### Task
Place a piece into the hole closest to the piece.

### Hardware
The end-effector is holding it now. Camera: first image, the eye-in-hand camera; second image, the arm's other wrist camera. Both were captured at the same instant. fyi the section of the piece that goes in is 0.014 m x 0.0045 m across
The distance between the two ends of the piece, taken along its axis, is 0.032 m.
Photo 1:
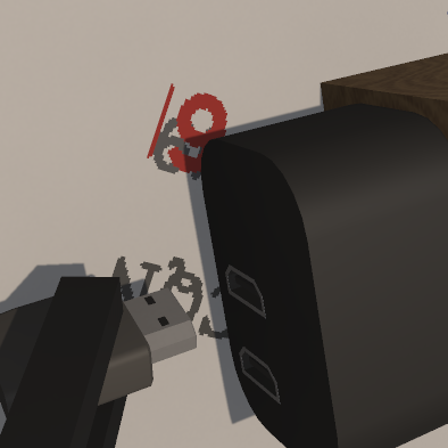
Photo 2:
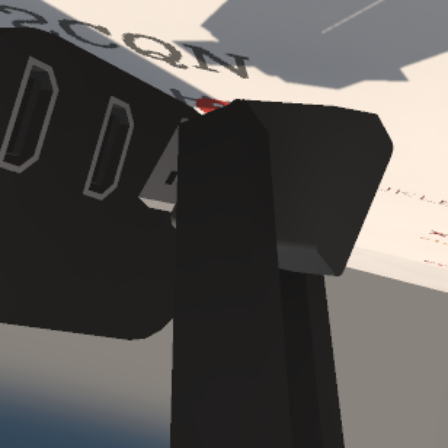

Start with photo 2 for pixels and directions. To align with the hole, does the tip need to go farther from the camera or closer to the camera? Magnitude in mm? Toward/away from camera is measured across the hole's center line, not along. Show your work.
Photo 2: tip at [167, 165], hole at [111, 150]
Photo 1: tip at [180, 313], hole at [243, 288]
Let g be the gap along the axis, d the offset away from photo 2's camera, and s the offset downward in photo 2
s ≈ 1.0 mm
In photo 2 it looks 8.4 mm out along the axis: 0.68 g + 0.73 d = 8.4
In photo 1 it looks 11.6 mm out along the axis: 0.94 g - 0.07 d - 0.33 s = 11.6
Solving: g = 12.7 mm, d = -0.3 mm
Final answer: 0.3 mm farther

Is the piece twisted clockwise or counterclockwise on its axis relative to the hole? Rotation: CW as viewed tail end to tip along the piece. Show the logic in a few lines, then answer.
Across its tip, its midline runs from [145, 205] to [188, 127]
Matched to the hole, that would run from [155, 211] to [179, 120]
So it's rolled about 19° clockwise
Final answer: clockwise
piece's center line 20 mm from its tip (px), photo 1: [66, 351]
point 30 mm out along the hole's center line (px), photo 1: [80, 343]
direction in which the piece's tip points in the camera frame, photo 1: [0.87, -0.23, 0.44]
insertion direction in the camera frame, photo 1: [0.87, -0.23, 0.44]
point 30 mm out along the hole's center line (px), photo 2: [265, 172]
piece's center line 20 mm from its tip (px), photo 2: [279, 182]
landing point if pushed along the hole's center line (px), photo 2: [108, 156]
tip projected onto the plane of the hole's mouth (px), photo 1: [246, 290]
